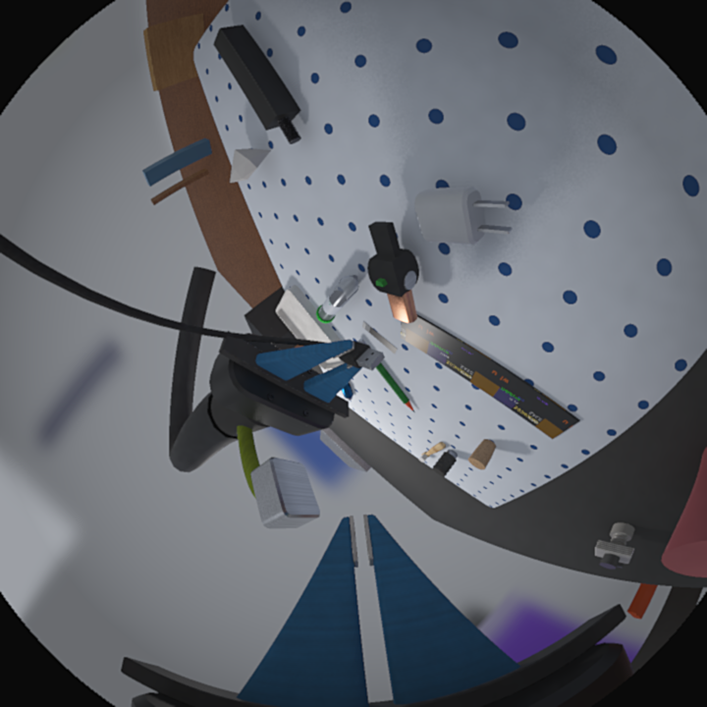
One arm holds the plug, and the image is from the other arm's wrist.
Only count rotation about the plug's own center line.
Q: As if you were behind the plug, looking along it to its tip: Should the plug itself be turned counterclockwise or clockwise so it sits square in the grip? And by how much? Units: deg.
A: clockwise, 20 degrees
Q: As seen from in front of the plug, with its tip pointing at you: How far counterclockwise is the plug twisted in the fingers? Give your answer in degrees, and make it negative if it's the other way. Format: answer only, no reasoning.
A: -20
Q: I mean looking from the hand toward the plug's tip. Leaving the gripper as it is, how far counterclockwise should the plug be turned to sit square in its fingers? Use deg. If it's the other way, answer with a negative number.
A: -20
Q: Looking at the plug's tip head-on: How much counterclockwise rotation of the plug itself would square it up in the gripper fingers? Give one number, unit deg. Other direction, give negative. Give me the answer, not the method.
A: 20
